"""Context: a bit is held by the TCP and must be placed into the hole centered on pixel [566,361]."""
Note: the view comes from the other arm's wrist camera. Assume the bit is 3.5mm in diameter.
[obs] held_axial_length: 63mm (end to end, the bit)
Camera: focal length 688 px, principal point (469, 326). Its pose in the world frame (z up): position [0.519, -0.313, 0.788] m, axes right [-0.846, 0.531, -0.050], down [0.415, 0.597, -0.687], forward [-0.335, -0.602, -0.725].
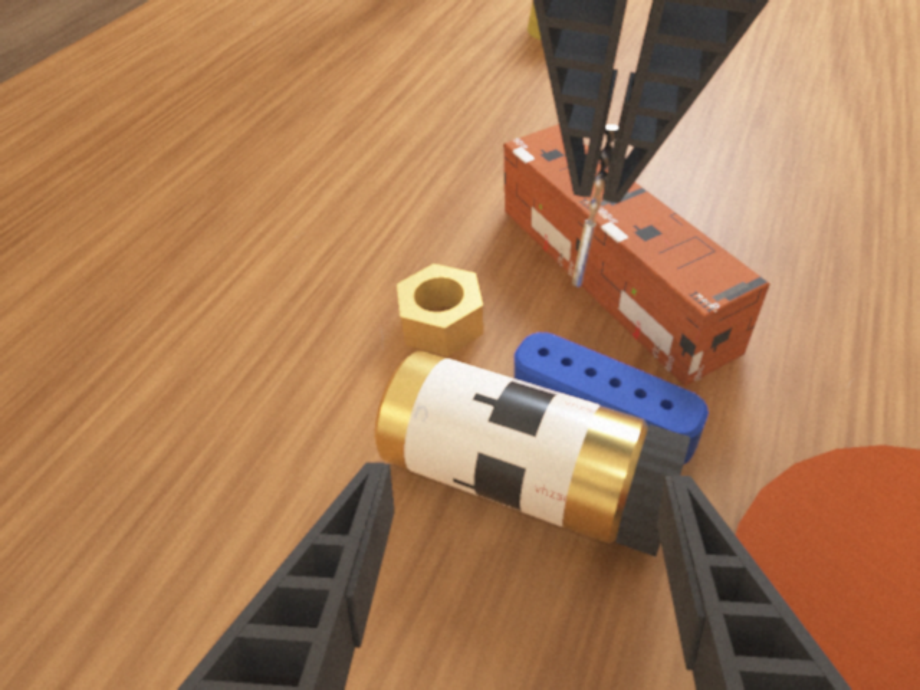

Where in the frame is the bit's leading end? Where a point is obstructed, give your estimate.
(577, 283)
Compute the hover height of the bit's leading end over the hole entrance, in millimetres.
28.4 mm
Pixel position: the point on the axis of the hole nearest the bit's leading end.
(571, 305)
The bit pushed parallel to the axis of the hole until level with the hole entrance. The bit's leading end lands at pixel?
(572, 340)
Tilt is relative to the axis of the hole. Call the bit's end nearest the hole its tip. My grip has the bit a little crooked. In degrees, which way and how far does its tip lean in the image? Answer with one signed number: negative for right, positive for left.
5°
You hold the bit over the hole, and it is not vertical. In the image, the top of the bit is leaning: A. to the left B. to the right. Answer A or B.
B
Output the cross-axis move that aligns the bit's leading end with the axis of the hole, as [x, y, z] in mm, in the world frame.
[8.0, 7.2, 0.0]
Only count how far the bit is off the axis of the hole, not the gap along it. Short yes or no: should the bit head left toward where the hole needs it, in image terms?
Yes
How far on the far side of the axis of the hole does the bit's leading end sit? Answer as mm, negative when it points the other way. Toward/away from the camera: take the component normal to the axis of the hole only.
+10.6
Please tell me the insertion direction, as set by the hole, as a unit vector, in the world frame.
[0.00, 0.00, -1.00]
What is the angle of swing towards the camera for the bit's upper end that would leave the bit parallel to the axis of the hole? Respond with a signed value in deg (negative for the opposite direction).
-6
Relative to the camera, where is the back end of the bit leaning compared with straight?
Toward the camera
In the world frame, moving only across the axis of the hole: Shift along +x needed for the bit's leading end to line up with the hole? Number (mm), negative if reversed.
+8.0
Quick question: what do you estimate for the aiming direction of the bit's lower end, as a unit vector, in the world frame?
[0.00, -0.14, -0.99]
